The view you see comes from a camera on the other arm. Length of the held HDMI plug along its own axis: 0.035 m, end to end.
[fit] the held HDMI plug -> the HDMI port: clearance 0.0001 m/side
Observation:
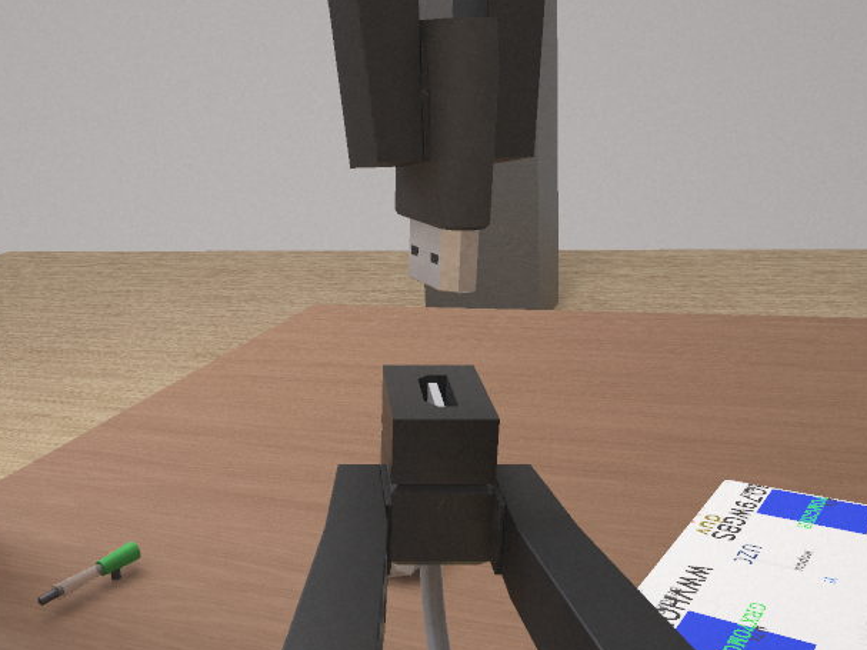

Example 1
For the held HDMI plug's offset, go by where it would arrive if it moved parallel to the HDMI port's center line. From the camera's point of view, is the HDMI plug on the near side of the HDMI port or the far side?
The near side.
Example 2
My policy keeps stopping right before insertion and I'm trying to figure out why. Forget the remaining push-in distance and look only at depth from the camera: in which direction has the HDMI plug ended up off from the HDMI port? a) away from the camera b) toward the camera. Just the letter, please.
b
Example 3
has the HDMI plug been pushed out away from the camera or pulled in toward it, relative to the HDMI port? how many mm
pulled in toward the camera, 1.6 mm
